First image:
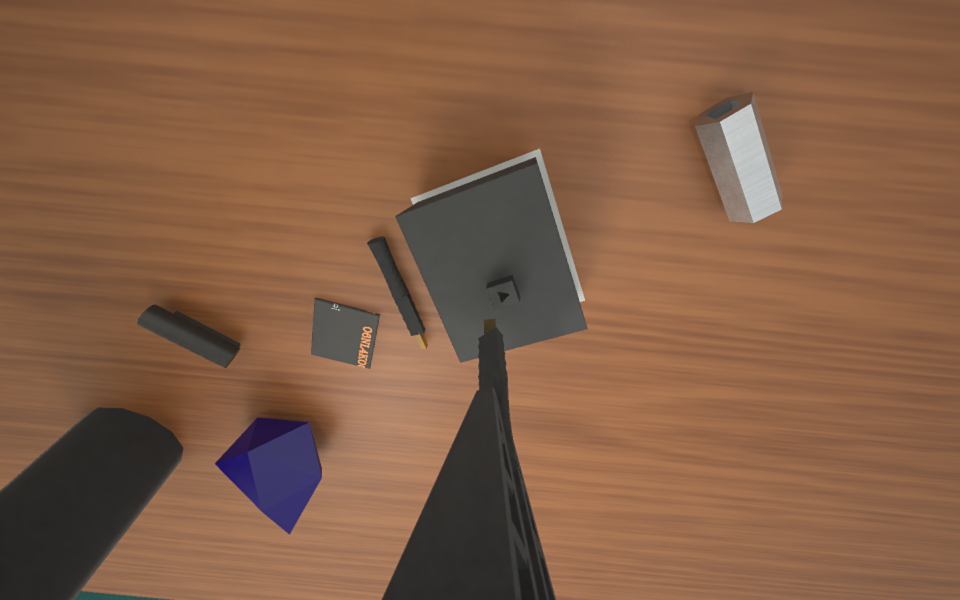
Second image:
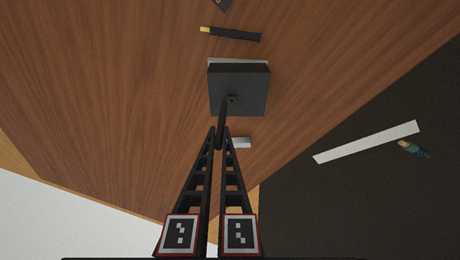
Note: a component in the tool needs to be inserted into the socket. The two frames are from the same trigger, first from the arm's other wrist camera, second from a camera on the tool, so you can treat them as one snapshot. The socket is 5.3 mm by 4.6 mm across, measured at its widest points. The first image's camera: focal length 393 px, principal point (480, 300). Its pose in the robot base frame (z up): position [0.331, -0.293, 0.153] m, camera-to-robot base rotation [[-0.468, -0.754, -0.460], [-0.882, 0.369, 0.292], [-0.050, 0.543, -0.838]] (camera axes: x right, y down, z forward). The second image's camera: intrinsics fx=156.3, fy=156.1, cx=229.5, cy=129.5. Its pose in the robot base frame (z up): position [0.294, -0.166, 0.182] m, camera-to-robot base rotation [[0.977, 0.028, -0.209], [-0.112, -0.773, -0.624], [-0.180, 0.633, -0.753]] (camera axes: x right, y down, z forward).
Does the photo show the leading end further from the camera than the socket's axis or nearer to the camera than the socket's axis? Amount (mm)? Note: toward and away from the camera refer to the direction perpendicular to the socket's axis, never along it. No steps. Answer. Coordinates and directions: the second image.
7.5 mm nearer
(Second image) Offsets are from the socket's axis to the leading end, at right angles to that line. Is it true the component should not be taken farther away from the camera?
No
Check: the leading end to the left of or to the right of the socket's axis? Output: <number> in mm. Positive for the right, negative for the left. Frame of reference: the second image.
-7.1
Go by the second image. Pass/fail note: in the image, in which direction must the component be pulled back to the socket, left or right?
Right
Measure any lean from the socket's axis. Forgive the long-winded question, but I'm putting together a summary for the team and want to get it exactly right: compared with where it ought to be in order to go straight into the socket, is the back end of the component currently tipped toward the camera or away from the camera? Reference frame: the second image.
Away
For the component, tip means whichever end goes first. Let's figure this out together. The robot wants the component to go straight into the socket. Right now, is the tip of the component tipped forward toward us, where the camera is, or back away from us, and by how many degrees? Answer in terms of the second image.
Forward toward us, 6 degrees.
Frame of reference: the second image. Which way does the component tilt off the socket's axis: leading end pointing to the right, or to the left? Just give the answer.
Right
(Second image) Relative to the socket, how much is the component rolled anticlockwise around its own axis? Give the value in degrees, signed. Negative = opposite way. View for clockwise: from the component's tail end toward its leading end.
+15
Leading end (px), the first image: (489, 322)
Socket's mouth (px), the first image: (502, 296)
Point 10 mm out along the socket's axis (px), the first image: (501, 306)
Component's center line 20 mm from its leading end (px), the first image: (491, 349)
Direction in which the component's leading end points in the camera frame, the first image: [0.00, -0.43, 0.90]
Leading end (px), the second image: (225, 97)
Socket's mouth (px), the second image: (231, 100)
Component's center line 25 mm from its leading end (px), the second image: (223, 111)
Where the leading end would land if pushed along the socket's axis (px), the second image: (225, 95)
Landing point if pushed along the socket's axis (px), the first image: (490, 316)
